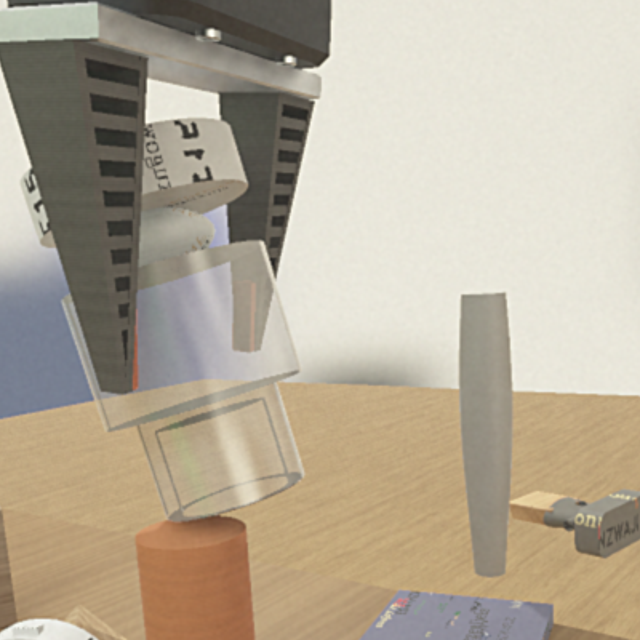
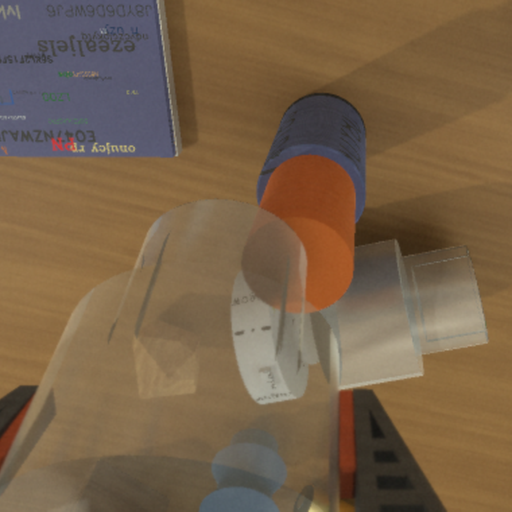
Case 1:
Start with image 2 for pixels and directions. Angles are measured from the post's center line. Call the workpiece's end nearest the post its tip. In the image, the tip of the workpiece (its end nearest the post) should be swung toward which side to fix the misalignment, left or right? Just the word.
right

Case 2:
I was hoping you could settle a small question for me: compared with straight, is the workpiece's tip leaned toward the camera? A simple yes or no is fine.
Yes

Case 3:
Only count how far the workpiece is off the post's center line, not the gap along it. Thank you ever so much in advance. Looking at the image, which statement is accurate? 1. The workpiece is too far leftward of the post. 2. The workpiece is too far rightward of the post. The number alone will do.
1

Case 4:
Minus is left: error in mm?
-15.7 mm
